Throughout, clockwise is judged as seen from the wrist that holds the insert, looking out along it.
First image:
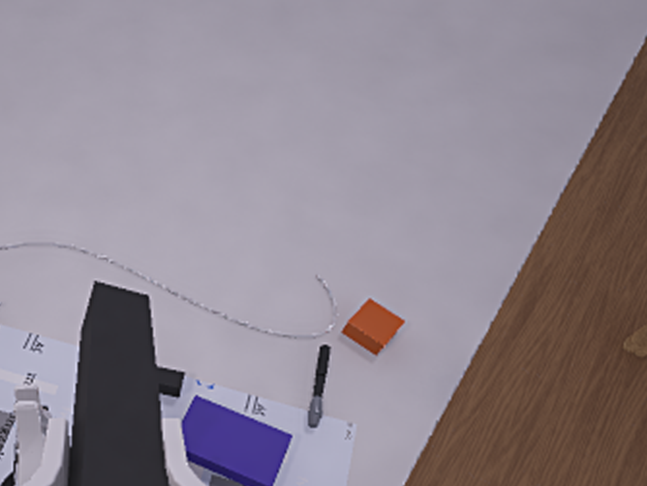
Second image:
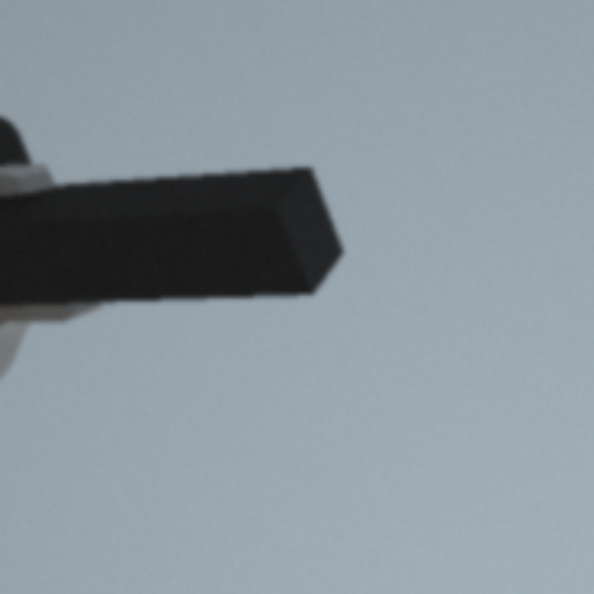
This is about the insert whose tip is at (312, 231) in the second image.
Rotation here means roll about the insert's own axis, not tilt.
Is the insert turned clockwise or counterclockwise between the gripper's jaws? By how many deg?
16 degrees clockwise
